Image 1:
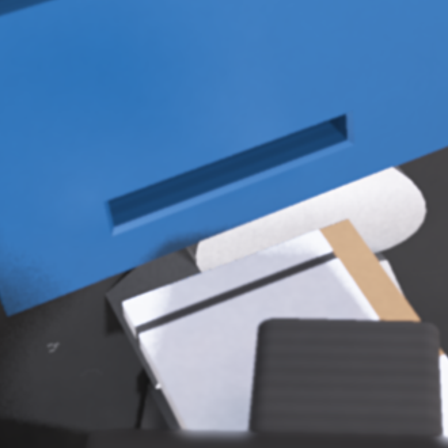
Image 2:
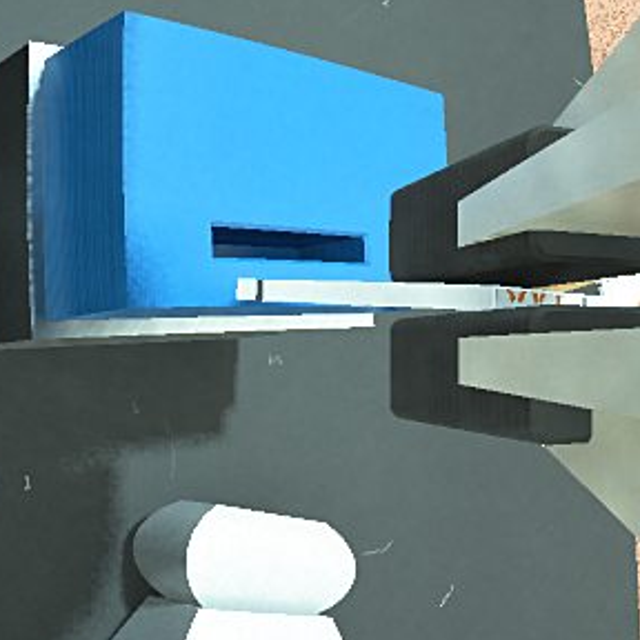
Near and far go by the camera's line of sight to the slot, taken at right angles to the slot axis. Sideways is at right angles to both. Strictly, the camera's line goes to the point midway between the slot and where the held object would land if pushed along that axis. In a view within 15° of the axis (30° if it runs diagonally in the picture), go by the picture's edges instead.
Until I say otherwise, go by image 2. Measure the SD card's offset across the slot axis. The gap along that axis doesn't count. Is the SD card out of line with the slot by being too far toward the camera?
Yes

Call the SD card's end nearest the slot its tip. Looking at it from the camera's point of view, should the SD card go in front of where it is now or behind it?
behind

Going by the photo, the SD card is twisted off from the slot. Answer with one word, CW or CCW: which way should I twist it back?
CCW

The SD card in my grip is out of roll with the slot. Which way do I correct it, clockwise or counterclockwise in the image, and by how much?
Counterclockwise, by 2°.

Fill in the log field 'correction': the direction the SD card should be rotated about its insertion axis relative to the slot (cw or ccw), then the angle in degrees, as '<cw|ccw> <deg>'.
ccw 2

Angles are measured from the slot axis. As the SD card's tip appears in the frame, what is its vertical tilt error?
Tip tilted up

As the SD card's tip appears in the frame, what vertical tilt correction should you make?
Tip tilted down

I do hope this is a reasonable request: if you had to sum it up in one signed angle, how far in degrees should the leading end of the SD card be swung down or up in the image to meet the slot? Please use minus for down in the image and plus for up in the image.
-7°

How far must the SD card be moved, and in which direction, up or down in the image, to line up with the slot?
6 mm up

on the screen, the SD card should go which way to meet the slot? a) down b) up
b

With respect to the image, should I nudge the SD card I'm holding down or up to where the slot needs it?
up
